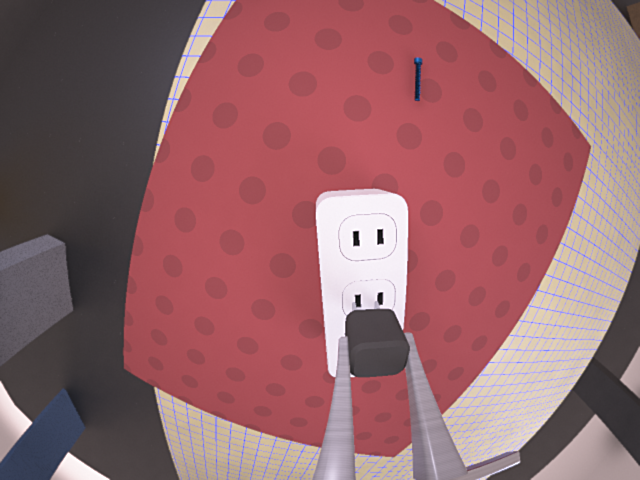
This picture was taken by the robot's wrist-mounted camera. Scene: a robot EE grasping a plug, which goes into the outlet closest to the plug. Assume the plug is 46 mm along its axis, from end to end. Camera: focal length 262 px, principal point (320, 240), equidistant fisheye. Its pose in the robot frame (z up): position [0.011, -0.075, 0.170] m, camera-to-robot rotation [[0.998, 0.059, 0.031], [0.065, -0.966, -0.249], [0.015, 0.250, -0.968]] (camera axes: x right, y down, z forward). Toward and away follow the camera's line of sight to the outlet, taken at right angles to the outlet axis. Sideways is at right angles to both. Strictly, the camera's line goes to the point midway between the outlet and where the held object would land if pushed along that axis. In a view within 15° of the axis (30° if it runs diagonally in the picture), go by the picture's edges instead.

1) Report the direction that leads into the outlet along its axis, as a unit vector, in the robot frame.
[0.00, 0.00, -1.00]
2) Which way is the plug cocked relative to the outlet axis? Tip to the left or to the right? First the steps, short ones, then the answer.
Tip at (364, 306)
30 mm back along its center line: (373, 339)
If it were straight, that would be at (375, 336)
The difference has a component of 2.1 px to the left
At about 2.17 px/mm, that's 2.1 / 2.17 = 1.0 mm
Its tail end leans asin(1.0 / 30) = 2° that way, so its tip points to the right
So: Right
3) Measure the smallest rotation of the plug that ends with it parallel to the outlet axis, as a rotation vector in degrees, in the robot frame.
[-3, 1, 0]
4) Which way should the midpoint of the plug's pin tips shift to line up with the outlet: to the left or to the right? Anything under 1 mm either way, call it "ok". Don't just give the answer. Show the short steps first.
Tip at (364, 306), outlet at (369, 299)
Gap along the axis ≈ 0.4 mm
Pushed straight in, it lands at (364, 305)
Its miss has a component of 6.5 px to the left
Scale that way ≈ 1.79 px/mm
Offset = 6.5 / 1.79 = 3.6 mm
So: Right
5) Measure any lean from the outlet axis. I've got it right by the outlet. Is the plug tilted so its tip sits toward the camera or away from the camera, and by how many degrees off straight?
Tip toward the camera, 2°
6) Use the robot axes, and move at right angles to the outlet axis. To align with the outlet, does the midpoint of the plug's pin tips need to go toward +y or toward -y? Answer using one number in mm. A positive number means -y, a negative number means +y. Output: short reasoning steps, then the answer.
Move to the right ≈ 3.7 mm, along [0.90, 0.43, 0.00]
Move further from the camera ≈ -2.4 mm, along [0.43, -0.90, 0.00]
y: 3.7 × 0.43 + -2.4 × -0.9 = 3.8 mm
So: -3.8
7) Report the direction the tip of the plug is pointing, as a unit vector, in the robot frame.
[0.01, 0.05, -1.00]
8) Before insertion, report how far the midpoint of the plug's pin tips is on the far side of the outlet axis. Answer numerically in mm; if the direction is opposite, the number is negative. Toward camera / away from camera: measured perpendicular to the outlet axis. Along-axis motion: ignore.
2.4
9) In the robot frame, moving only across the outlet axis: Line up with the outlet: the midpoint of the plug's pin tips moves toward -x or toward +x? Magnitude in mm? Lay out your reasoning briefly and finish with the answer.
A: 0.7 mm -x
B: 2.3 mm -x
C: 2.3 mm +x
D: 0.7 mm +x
Move to the right ≈ 3.7 mm, along [0.90, 0.43, 0.00]
Move further from the camera ≈ -2.4 mm, along [0.43, -0.90, 0.00]
x: 3.7 × 0.9 + -2.4 × 0.43 = 2.3 mm
So: C
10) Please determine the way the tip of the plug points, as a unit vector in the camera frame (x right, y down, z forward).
[0.00, -0.29, 0.96]
